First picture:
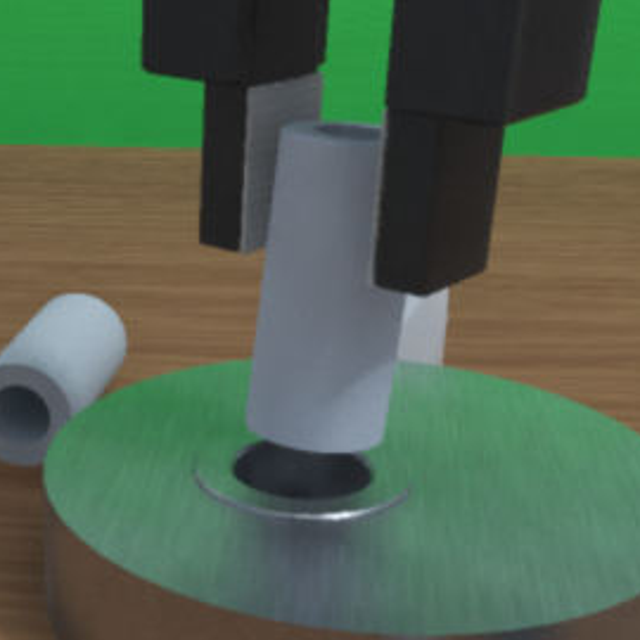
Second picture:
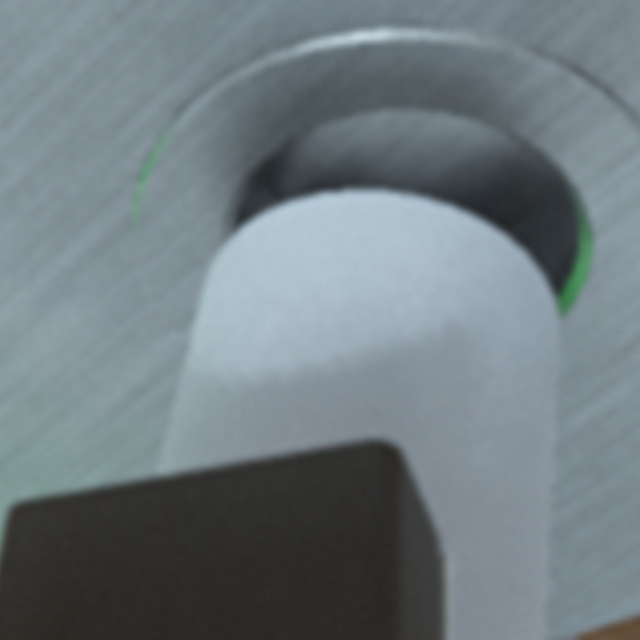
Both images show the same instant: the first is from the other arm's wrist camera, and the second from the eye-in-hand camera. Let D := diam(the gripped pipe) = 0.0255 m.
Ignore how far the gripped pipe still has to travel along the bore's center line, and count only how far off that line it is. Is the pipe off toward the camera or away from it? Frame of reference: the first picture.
away
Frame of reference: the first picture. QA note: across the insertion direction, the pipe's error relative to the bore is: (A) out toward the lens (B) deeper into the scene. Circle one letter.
B
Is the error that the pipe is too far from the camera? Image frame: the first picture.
Yes
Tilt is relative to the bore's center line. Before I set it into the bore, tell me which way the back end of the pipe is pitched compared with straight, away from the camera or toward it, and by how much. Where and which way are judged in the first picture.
Away from the camera by 3°
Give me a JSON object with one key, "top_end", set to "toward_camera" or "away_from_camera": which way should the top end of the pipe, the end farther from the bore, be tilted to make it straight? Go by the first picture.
{"top_end": "toward_camera"}
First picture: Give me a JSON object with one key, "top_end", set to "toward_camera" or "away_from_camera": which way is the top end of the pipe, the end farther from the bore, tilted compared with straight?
{"top_end": "away_from_camera"}
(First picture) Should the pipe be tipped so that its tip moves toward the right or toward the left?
Its tip should move toward the right.
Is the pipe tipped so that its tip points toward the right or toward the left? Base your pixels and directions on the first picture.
Its tip points toward the left.
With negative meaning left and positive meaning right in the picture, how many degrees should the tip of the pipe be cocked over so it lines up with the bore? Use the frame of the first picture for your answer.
4°
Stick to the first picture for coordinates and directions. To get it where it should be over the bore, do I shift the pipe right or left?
left
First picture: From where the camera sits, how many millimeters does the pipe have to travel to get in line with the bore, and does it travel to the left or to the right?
1.6 mm, to the left
